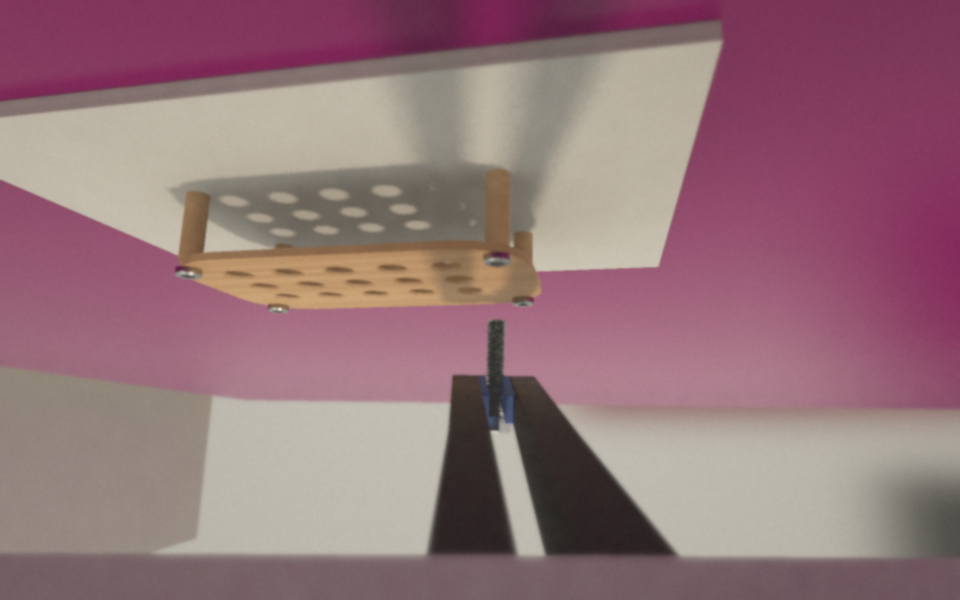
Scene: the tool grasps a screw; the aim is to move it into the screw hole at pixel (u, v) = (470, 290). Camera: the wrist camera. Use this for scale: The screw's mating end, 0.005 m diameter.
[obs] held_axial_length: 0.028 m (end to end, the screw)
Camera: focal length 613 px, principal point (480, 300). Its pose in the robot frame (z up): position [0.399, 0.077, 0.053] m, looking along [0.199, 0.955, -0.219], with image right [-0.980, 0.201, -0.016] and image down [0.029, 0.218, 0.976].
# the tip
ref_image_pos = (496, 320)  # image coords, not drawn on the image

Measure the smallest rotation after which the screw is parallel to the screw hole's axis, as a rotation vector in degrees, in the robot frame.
[0, -1, 0]

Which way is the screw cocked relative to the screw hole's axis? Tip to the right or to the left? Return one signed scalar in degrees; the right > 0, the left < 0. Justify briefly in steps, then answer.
Tip at (496, 320)
20 mm back along its center line: (494, 399)
If it were straight, that would be at (496, 399)
The difference has a component of 1.9 px to the left
At about 4.03 px/mm, that's 1.9 / 4.03 = 0.5 mm
Its rear end leans asin(0.5 / 20) = 1° that way, so its tip points to the right
Answer: 1

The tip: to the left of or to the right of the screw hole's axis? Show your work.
Tip at (496, 320), screw hole at (470, 290)
Gap along the axis ≈ 5.4 mm
Pushed straight in, it lands at (497, 299)
Its miss has a component of 27.1 px to the right
Scale that way ≈ 4.01 px/mm
Offset = 27.1 / 4.01 = 6.8 mm
Answer: right

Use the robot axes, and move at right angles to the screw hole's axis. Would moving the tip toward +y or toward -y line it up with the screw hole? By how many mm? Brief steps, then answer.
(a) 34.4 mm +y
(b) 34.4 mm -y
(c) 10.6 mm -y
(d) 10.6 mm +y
Move to the right ≈ -6.8 mm, along [-0.98, 0.20, 0.00]
Move away from the viewer ≈ -9.4 mm, along [0.20, 0.98, 0.00]
y: -6.8 × 0.2 + -9.4 × 0.98 = -10.6 mm
Answer: c

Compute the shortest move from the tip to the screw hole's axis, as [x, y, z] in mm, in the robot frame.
[4.8, -10.5, 0.0]

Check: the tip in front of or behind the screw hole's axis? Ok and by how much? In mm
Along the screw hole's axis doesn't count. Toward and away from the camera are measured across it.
9.4 mm behind

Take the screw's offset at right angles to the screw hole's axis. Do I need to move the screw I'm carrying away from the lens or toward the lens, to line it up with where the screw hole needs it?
I need to move it toward the lens.

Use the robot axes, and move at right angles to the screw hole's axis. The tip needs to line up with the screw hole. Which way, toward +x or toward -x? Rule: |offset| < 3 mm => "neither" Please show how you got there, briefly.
Move to the right ≈ -6.8 mm, along [-0.98, 0.20, 0.00]
Move away from the viewer ≈ -9.4 mm, along [0.20, 0.98, 0.00]
x: -6.8 × -0.98 + -9.4 × 0.2 = 4.8 mm
Answer: +x

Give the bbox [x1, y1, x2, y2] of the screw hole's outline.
[457, 287, 482, 293]

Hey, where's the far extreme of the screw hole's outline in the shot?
(470, 293)

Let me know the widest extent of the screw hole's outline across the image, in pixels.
25

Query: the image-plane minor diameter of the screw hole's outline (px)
6

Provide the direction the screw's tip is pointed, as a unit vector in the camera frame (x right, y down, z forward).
[0.04, -0.98, 0.21]

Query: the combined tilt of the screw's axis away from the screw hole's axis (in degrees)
1
